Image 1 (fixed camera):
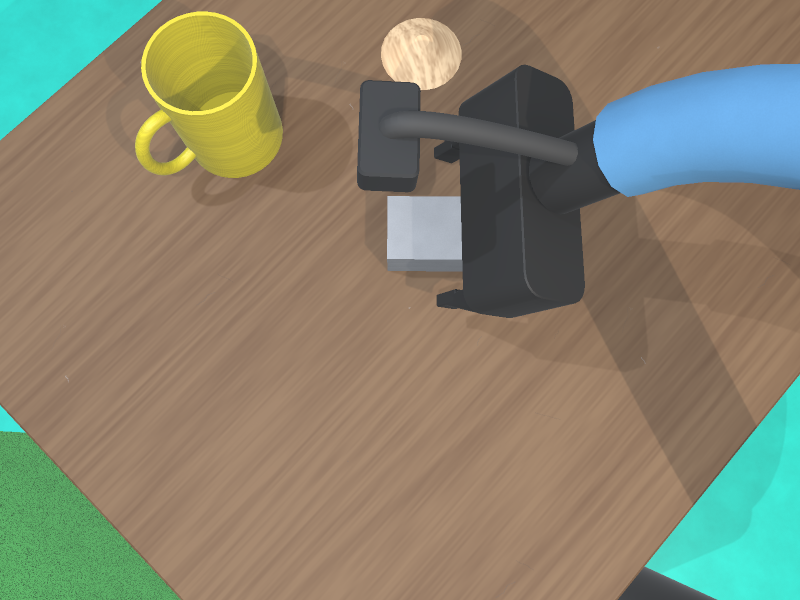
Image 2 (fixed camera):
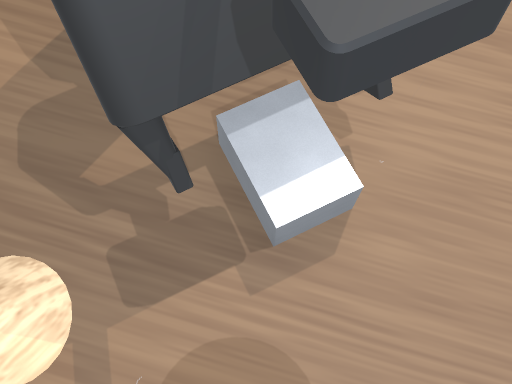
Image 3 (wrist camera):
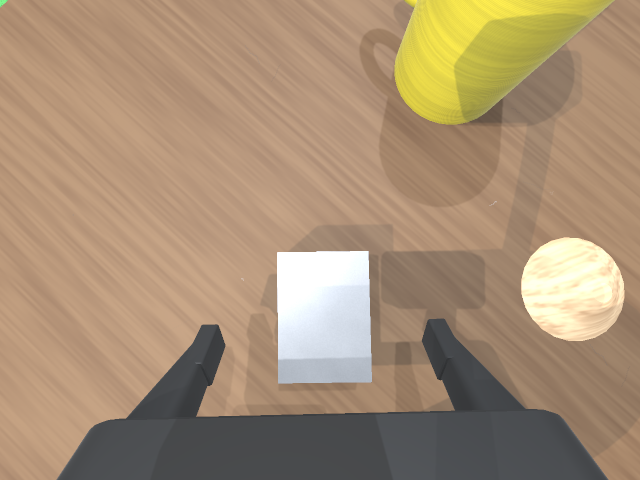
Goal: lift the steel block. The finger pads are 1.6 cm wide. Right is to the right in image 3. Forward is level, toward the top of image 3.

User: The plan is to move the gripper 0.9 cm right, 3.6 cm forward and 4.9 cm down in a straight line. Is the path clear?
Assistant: No.
